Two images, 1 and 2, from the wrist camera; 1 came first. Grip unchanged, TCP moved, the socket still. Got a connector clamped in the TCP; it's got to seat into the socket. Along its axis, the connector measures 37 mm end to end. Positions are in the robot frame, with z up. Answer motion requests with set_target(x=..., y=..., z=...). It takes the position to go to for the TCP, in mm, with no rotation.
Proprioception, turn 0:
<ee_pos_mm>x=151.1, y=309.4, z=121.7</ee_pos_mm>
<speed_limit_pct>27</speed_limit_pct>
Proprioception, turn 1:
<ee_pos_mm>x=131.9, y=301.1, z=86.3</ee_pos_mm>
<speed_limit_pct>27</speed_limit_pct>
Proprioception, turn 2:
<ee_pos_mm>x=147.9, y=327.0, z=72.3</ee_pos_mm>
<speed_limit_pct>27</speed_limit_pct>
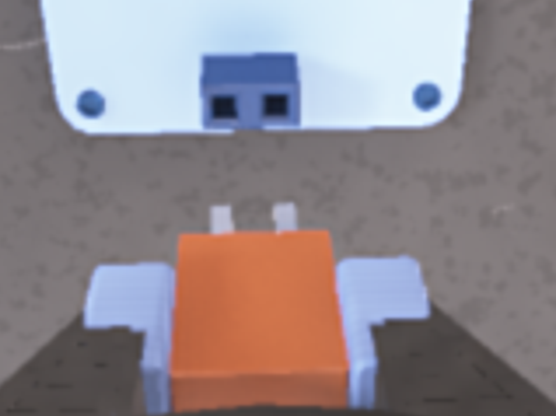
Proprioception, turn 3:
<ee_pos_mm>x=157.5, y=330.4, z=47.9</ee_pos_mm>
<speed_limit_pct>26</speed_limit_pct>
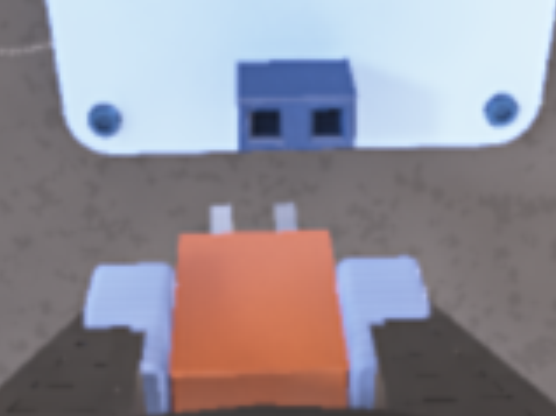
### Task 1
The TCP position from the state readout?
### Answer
x=157.5, y=330.4, z=47.9
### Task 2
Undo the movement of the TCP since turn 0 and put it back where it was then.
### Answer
set_target(x=151.1, y=309.4, z=121.7)
